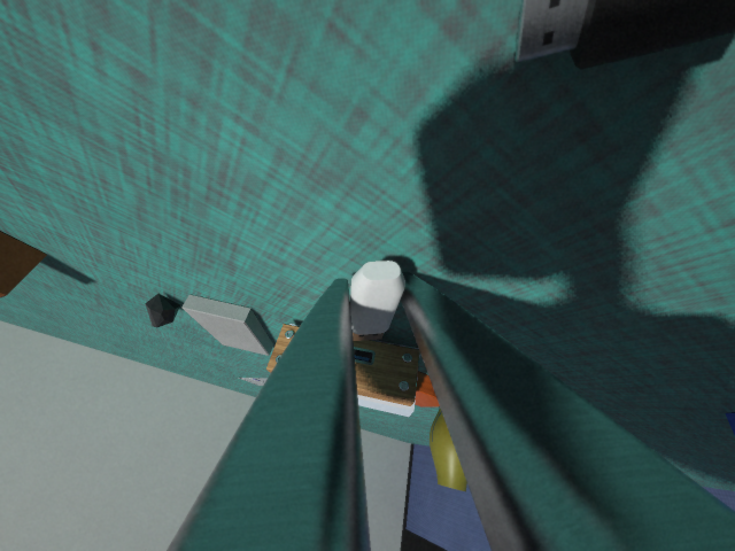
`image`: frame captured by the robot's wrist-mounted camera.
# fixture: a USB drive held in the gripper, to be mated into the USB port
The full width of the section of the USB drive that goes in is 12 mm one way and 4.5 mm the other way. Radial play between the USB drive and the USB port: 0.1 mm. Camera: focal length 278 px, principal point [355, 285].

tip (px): [366, 335]
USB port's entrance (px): [359, 355]
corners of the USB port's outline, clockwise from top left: [348, 348], [373, 353], [371, 362], [345, 357]
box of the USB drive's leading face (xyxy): [351, 328, 381, 341]
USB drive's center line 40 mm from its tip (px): [378, 284]
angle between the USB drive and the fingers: 60 degrees
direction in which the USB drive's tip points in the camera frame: [-0.05, 0.51, 0.86]
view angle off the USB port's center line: 18 degrees
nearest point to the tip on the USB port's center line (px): [357, 336]
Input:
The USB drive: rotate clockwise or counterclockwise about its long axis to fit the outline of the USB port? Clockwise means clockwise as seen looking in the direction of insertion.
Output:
clockwise
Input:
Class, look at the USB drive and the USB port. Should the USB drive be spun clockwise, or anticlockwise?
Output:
clockwise
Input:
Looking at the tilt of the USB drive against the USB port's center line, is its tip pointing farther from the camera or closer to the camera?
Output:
farther
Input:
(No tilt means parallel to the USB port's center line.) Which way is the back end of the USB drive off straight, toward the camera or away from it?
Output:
Toward the camera, by 2°.
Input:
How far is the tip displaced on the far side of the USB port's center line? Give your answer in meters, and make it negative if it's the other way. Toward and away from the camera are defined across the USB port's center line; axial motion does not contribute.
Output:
+0.0004
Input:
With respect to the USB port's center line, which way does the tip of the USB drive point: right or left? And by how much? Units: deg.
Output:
left, 5 degrees
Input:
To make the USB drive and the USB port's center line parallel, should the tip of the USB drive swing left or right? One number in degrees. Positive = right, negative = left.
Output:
+5
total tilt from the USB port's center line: 5 degrees
